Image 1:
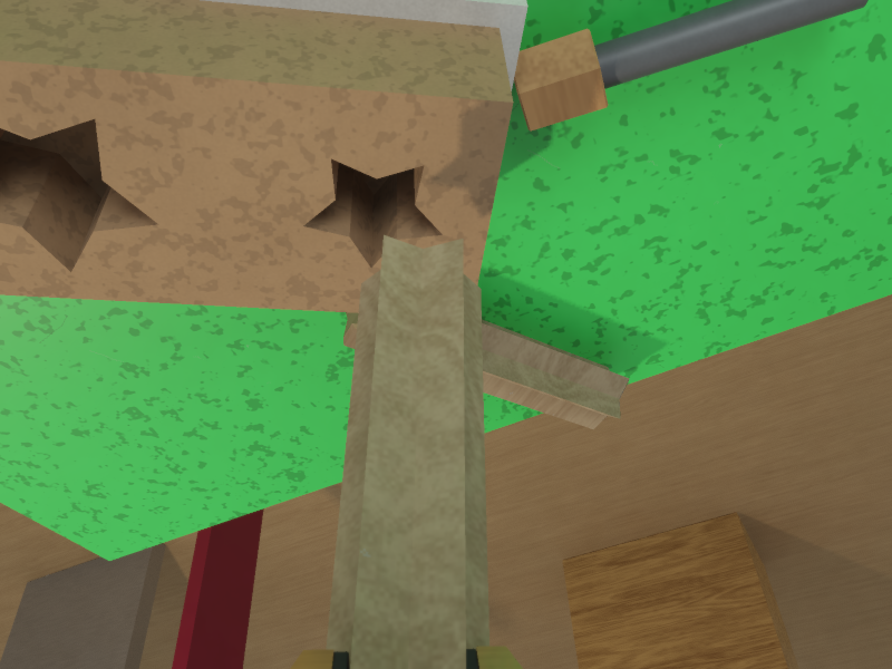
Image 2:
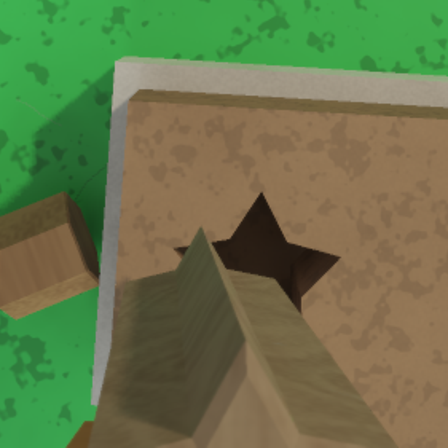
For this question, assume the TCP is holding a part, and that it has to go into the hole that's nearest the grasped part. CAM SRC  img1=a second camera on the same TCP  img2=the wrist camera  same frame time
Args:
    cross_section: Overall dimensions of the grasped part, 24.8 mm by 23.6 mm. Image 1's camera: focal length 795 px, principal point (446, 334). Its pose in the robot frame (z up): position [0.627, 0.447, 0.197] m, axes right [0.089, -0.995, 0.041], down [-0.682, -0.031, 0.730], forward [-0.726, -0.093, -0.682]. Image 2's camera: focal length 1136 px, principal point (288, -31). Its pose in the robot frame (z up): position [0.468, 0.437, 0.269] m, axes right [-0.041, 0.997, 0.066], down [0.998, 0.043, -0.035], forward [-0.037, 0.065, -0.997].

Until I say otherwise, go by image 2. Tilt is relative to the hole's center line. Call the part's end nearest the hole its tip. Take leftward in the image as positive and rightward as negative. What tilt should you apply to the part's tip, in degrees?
-3°

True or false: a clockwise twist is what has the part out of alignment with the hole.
False

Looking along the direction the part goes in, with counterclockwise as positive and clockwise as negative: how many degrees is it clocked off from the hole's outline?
4°

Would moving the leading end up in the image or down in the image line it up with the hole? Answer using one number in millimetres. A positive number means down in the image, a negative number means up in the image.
0.4

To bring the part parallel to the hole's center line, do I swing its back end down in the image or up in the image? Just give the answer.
down
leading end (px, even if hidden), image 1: (421, 268)
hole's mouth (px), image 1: (374, 212)
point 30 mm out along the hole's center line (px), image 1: (371, 310)
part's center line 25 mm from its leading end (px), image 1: (418, 369)
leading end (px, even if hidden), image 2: (200, 304)
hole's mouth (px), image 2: (255, 280)
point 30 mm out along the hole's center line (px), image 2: (263, 325)
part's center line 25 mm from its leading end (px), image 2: (206, 330)
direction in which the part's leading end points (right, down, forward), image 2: [-0.11, 0.13, 0.98]
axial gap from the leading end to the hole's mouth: 17.6 mm
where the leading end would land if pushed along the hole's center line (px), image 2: (201, 279)
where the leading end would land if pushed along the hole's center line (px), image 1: (420, 214)

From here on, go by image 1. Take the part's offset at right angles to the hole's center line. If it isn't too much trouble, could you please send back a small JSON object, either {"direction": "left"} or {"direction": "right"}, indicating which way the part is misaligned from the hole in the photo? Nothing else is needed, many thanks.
{"direction": "right"}

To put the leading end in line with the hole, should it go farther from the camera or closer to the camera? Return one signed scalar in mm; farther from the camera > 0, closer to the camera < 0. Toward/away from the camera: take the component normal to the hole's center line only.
-0.4
